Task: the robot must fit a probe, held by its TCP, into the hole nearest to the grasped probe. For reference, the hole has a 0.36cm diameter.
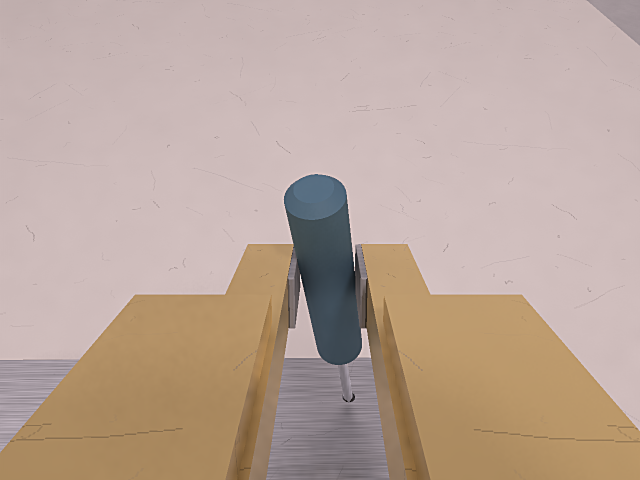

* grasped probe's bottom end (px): (348, 401)
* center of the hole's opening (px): (348, 396)
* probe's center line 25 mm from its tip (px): (342, 359)
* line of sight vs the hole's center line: 33°
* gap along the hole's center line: 1 mm
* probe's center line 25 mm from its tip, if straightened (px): (351, 348)
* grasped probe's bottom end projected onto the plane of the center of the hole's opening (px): (348, 403)
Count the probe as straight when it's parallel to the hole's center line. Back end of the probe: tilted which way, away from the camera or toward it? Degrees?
Toward the camera, 8°
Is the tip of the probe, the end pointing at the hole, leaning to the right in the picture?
Yes
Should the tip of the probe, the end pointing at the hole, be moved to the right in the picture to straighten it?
No
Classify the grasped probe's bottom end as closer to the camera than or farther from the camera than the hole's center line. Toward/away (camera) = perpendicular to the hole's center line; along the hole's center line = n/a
closer
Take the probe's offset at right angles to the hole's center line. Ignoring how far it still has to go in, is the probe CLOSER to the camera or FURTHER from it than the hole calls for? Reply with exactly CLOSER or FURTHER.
CLOSER
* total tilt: 10°
